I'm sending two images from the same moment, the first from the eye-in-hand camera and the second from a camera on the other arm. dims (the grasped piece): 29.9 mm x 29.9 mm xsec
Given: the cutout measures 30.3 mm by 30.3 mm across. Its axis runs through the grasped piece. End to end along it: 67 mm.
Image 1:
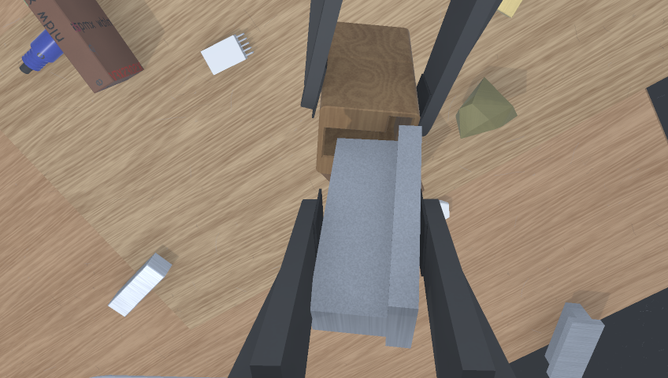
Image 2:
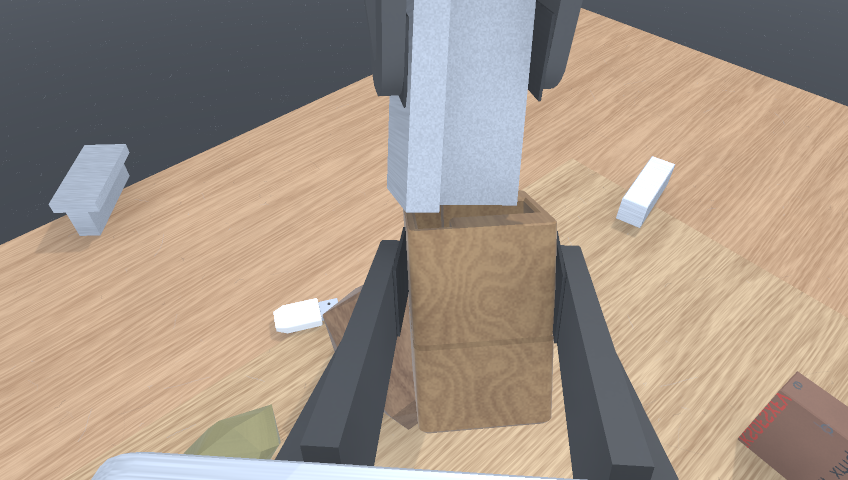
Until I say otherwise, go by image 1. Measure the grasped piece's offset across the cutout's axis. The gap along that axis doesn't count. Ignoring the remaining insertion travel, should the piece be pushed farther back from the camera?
No.
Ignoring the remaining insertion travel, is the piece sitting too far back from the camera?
Yes.
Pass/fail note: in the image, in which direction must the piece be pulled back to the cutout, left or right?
Left
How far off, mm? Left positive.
-5 mm
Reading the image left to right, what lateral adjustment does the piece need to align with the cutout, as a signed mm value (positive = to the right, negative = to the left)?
-5 mm
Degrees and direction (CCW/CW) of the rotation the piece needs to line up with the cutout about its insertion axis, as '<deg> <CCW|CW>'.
8 CW
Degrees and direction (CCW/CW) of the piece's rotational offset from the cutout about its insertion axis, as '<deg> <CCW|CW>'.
8 CCW
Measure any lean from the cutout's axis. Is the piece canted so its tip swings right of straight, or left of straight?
Right
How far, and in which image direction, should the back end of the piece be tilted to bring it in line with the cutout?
6° to the right
